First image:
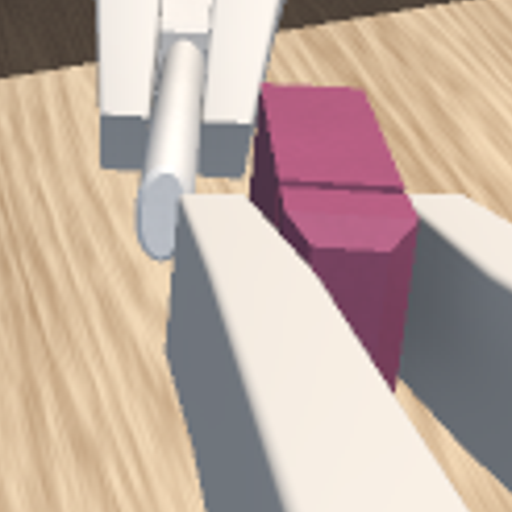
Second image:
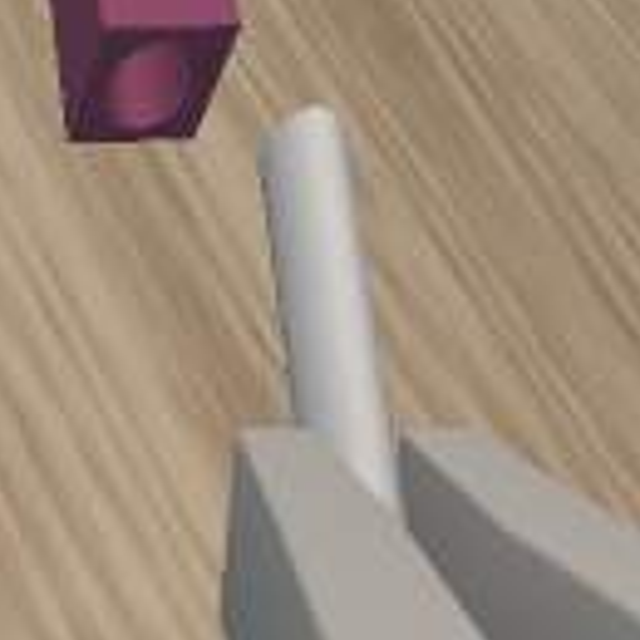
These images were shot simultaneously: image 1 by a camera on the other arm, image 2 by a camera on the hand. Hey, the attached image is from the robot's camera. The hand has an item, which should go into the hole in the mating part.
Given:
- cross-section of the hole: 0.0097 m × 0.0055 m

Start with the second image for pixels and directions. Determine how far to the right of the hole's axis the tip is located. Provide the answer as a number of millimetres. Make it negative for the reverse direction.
8.8
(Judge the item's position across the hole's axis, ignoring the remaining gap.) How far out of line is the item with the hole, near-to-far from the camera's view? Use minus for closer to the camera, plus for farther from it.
+9.8 mm
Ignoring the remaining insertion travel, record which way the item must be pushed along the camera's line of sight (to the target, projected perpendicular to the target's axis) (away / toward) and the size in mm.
Toward, 9.8 mm
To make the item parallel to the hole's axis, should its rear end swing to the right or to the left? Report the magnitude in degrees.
1.4° right
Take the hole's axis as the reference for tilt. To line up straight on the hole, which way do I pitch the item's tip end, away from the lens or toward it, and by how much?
Toward the lens, 1.5°
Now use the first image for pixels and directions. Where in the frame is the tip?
[163, 215]
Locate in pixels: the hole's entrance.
[303, 156]
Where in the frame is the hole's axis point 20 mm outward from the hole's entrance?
[290, 101]
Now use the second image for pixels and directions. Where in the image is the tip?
[300, 141]
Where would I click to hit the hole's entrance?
[150, 86]
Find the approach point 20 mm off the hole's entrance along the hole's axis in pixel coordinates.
[191, 365]
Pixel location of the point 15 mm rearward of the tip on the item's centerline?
[329, 337]
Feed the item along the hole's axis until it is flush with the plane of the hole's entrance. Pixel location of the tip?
[299, 138]
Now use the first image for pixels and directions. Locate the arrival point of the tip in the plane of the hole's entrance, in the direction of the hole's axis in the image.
[163, 216]
